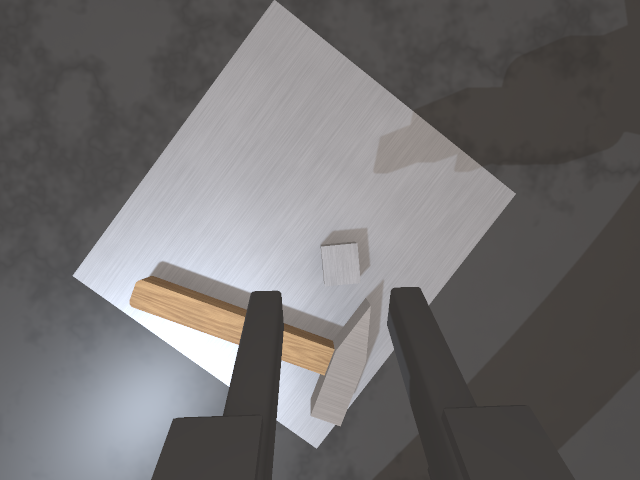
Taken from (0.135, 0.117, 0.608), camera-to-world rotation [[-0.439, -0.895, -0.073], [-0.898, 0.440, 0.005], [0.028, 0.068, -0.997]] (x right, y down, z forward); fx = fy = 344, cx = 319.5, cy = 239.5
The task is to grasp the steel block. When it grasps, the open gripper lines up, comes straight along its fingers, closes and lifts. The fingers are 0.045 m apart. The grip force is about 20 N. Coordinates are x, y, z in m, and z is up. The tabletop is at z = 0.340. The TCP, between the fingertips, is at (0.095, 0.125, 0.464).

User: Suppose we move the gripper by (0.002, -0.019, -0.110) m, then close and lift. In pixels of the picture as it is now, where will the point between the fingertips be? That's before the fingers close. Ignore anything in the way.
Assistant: (346, 255)

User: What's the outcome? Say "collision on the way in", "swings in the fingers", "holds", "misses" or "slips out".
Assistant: holds

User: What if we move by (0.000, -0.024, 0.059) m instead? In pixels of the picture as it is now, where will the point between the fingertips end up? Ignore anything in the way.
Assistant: (436, 330)

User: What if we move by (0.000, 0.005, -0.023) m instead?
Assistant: (322, 300)

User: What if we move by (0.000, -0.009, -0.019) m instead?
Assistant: (349, 289)

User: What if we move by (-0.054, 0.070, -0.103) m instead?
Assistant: (271, 377)

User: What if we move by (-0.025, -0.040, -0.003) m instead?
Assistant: (441, 316)

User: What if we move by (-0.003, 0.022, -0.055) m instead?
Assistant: (296, 304)

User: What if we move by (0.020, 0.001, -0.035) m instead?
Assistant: (313, 257)

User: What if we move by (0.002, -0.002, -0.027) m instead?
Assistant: (334, 289)
